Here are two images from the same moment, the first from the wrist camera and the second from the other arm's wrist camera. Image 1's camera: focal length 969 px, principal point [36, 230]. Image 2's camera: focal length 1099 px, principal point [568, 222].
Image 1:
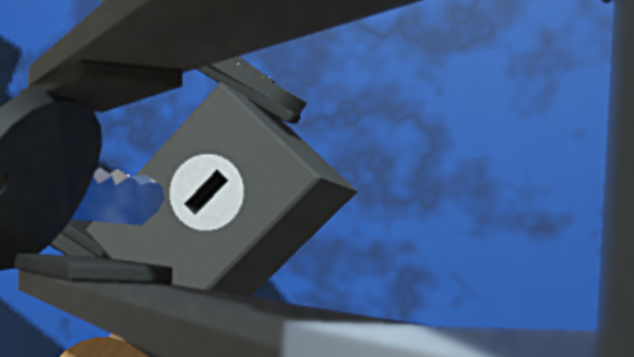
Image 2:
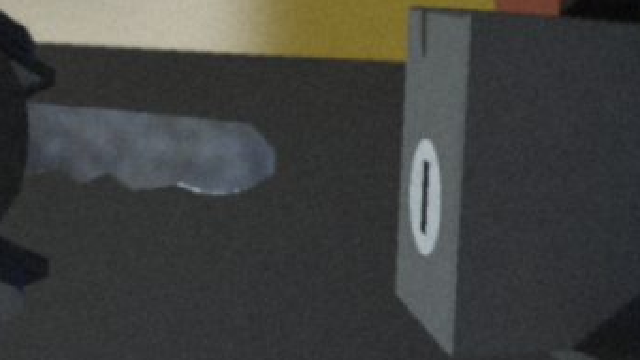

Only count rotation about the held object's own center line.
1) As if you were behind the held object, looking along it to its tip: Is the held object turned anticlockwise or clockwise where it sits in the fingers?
Clockwise
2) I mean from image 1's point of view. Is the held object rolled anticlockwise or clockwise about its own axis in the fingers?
Clockwise
